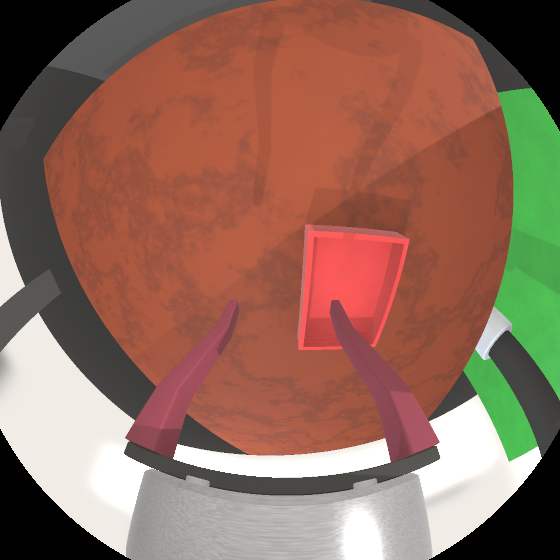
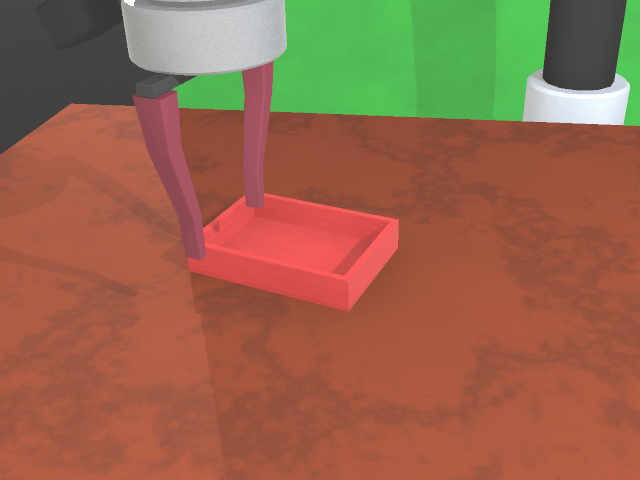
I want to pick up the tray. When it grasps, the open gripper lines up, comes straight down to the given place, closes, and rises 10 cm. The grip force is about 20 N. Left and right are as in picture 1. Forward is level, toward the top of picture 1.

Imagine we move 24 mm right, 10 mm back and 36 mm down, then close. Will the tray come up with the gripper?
Yes.
